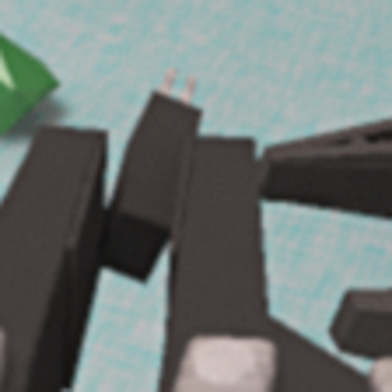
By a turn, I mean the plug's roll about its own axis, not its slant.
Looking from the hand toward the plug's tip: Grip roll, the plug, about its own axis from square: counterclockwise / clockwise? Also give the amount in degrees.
clockwise, 21°
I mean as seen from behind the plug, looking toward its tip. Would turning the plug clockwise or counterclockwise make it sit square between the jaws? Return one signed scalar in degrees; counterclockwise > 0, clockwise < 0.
21
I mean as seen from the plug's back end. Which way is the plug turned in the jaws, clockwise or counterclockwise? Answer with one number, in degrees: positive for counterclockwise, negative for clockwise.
-21
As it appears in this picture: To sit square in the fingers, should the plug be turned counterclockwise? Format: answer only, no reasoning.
yes
